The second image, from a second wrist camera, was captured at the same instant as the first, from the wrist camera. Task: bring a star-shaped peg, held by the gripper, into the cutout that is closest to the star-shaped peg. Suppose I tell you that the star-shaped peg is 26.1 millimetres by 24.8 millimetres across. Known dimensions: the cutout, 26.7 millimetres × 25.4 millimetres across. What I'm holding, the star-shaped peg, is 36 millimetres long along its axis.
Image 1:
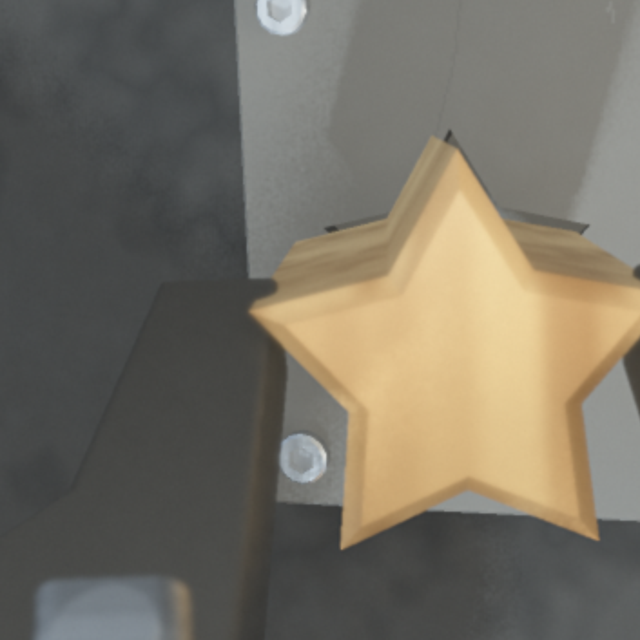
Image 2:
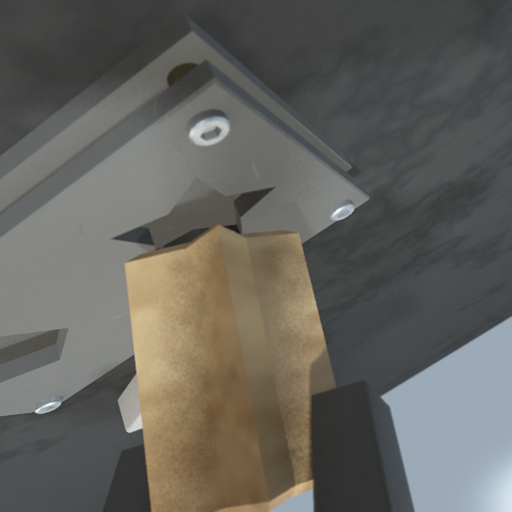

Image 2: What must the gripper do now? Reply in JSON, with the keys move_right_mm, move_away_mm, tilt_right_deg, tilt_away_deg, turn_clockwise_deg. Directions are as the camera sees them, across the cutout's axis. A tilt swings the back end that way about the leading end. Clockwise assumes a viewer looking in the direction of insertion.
{"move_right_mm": -0.8, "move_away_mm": 0.5, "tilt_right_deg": 11, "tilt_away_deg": -6, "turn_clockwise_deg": 0}
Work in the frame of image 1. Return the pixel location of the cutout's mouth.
(454, 269)
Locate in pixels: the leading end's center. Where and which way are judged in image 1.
(436, 279)
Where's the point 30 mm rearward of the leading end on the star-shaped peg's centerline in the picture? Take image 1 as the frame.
(458, 352)
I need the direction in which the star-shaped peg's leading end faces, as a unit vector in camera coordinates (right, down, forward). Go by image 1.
[0.00, -0.08, 1.00]
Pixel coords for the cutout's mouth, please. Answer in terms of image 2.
(198, 224)
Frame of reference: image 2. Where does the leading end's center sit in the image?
(213, 248)
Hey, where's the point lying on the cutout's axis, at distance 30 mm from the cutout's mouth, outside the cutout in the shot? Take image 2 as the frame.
(269, 401)
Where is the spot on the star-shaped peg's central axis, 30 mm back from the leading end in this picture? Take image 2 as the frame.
(249, 453)
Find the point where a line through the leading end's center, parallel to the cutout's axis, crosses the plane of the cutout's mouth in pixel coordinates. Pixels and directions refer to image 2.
(202, 221)
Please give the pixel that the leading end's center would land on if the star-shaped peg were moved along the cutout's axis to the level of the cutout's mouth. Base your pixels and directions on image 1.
(445, 270)
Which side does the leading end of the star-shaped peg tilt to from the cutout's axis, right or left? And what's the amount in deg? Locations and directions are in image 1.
left, 12.9 deg
